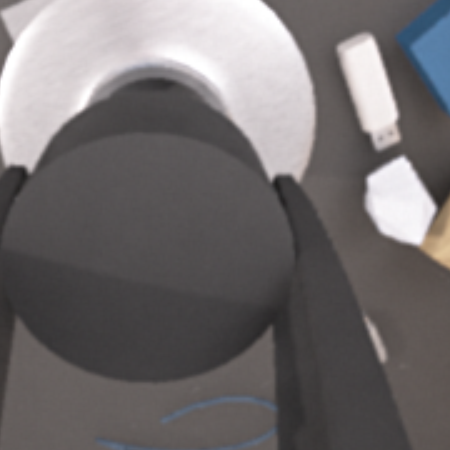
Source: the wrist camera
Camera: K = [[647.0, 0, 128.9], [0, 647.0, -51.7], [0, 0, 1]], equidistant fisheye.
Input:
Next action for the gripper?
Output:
It's lined up and straight, so slide it straight on.

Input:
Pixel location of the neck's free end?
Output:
(155, 141)

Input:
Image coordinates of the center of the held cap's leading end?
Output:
(149, 204)

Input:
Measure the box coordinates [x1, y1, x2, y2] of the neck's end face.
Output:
[78, 66, 232, 210]

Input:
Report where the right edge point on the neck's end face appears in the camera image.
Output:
(231, 143)

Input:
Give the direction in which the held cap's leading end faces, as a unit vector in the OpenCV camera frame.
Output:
[0.05, -0.01, 1.00]

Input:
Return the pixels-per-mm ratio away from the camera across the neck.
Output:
3.7

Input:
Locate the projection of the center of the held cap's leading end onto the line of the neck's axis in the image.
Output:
(152, 203)

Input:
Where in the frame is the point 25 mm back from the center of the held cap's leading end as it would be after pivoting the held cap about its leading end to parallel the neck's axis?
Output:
(145, 263)

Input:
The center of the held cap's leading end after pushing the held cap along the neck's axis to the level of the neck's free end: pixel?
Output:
(153, 141)
